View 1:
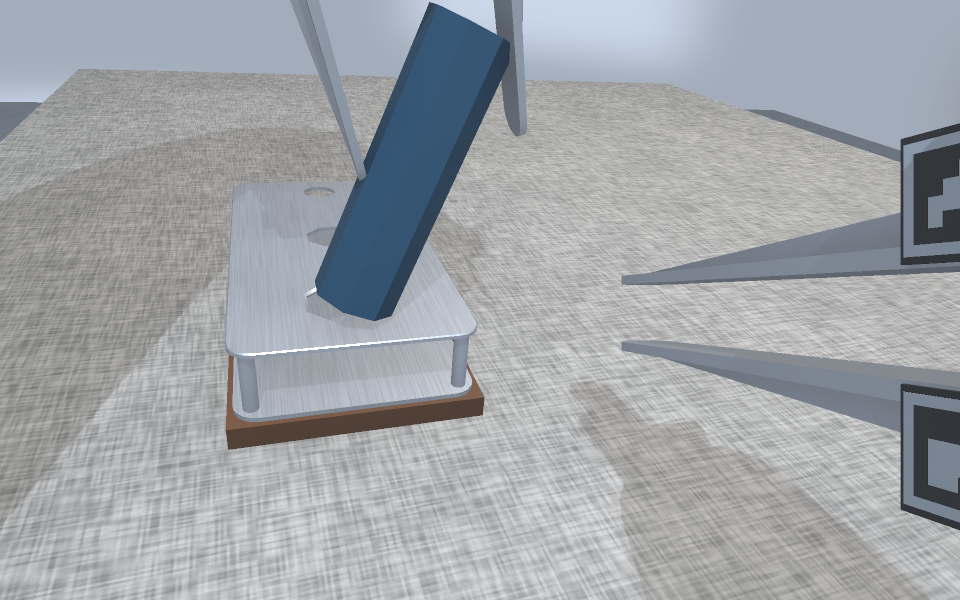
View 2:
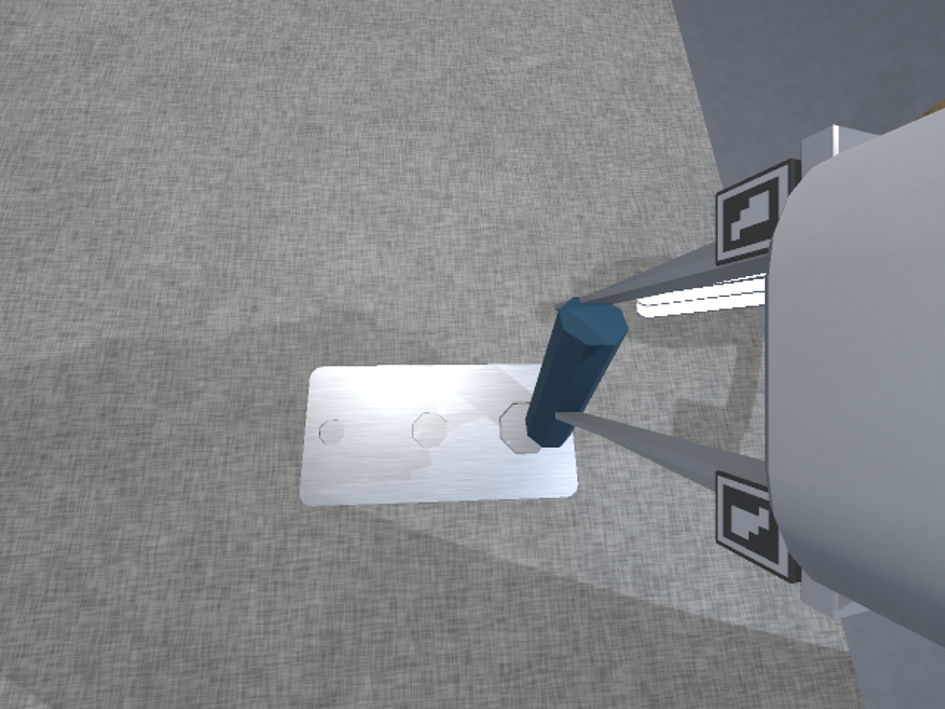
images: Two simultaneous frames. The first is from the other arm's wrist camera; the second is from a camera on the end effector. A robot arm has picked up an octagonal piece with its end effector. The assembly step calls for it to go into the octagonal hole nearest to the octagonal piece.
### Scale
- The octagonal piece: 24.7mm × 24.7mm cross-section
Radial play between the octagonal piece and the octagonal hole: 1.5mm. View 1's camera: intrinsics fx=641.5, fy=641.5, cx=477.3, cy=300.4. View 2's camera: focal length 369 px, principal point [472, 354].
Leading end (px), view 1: [353, 298]
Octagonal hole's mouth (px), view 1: [349, 299]
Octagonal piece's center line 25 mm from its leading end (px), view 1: [383, 229]
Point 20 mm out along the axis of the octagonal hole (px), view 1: [349, 245]
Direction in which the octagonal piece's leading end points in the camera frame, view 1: [-0.43, 0.85, 0.31]
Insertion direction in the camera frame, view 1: [-0.08, 0.88, 0.47]
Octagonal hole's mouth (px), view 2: [524, 427]
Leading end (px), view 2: [547, 426]
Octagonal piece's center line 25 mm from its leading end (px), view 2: [557, 404]
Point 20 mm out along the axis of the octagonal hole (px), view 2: [532, 424]
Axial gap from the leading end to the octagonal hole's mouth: 7 mm
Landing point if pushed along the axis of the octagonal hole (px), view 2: [544, 427]
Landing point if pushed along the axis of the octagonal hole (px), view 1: [353, 316]
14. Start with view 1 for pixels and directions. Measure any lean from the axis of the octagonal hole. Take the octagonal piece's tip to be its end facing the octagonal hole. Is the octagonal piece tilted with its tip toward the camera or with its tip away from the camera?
It's tilted 4° with its tip toward the camera.
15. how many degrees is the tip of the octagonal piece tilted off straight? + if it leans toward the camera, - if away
+4°
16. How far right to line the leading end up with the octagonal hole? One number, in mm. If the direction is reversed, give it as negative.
-1
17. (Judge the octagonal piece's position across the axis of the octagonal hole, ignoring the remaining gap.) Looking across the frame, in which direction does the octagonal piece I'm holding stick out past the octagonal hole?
To the right.
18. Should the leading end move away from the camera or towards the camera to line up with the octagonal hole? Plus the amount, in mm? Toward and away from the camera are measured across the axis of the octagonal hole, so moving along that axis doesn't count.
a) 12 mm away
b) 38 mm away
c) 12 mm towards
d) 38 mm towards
a
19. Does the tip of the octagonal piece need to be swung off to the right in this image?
Yes.
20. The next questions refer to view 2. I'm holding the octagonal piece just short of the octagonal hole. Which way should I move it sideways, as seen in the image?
Left.
